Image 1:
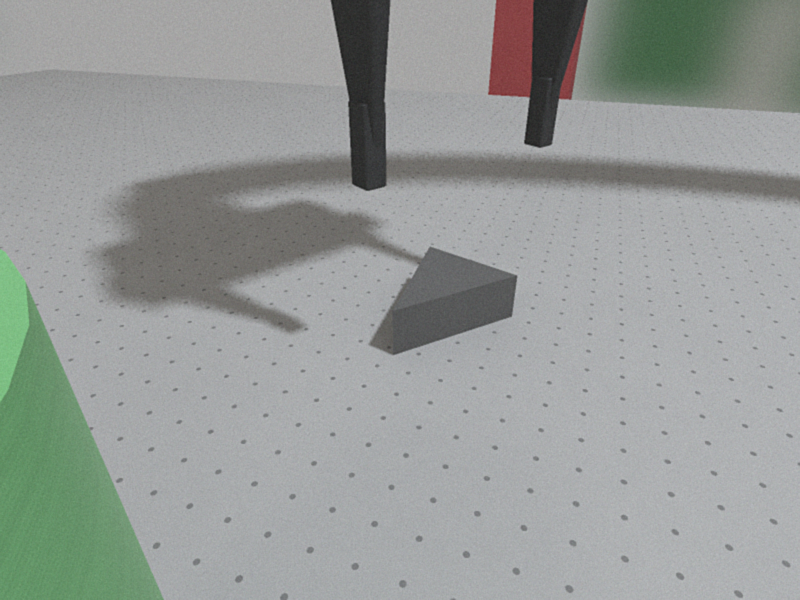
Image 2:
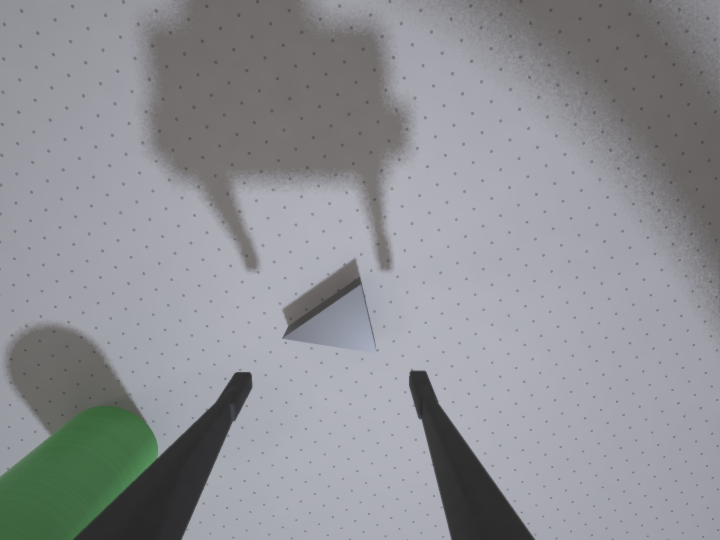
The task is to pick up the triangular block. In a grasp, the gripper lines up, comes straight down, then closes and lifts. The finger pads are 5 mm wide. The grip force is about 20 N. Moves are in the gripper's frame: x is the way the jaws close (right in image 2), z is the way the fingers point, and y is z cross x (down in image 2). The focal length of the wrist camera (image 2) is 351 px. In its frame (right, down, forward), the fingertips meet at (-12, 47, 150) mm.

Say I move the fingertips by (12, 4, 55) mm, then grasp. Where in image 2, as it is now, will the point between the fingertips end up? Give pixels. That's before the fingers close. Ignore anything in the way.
(358, 337)

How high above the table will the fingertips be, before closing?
8 mm

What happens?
A finger hits the triangular block on the way in.

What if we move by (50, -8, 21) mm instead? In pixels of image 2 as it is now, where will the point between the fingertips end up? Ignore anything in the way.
(436, 340)

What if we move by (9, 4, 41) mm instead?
(352, 346)

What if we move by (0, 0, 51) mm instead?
(336, 332)
